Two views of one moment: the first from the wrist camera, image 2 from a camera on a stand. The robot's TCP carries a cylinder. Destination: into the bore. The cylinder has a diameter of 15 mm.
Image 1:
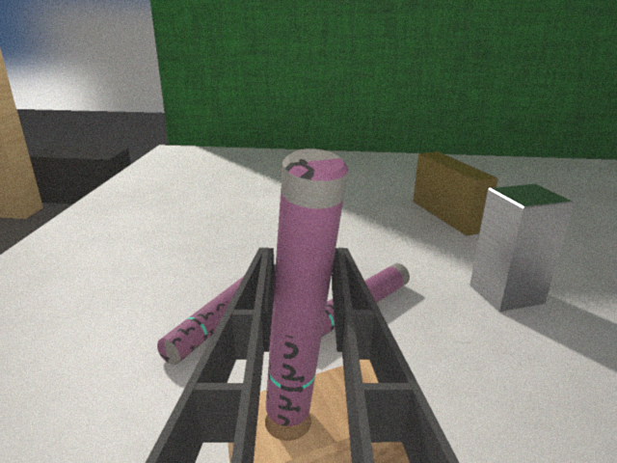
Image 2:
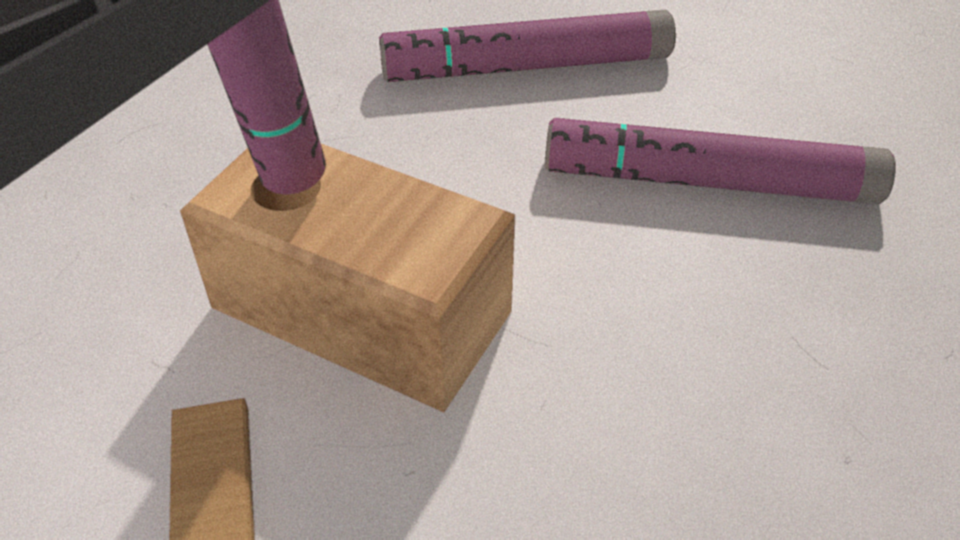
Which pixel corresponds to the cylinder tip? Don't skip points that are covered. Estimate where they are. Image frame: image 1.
[287, 408]
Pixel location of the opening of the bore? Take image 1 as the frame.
[288, 420]
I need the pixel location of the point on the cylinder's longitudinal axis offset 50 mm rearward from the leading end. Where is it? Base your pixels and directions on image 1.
[300, 297]
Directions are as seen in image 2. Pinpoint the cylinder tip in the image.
[293, 171]
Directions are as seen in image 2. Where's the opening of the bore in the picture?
[285, 186]
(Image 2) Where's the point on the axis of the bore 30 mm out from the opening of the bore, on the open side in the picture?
[262, 73]
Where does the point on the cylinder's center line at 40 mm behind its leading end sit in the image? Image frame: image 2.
[246, 31]
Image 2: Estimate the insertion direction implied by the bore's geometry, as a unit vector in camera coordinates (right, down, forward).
[0.00, 0.68, 0.73]
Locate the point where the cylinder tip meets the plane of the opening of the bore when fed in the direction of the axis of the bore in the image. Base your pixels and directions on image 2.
[295, 181]
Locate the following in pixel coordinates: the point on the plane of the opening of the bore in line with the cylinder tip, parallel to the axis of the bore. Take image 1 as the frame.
[287, 414]
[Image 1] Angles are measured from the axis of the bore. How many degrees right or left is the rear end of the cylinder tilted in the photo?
5° right.
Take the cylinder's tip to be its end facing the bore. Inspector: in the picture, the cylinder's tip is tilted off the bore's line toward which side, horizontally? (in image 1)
Left
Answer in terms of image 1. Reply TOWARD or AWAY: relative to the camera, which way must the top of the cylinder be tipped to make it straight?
AWAY
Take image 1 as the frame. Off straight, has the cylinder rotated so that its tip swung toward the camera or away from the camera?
Away from the camera
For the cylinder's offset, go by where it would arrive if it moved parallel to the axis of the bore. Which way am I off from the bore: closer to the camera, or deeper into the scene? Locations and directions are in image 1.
Deeper into the scene.
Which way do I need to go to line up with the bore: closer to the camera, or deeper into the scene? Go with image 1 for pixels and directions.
Closer to the camera.
